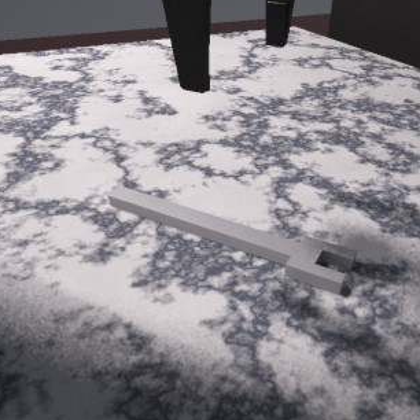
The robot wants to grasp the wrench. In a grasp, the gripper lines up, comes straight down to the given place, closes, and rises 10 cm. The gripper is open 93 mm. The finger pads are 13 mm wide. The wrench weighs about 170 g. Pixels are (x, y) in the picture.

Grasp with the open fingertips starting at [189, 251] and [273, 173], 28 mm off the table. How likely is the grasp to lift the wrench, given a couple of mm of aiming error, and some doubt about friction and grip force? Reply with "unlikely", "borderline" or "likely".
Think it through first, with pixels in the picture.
Way in: clear.
Between the pads: nothing. They close 20 mm short of it.
Answer: unlikely
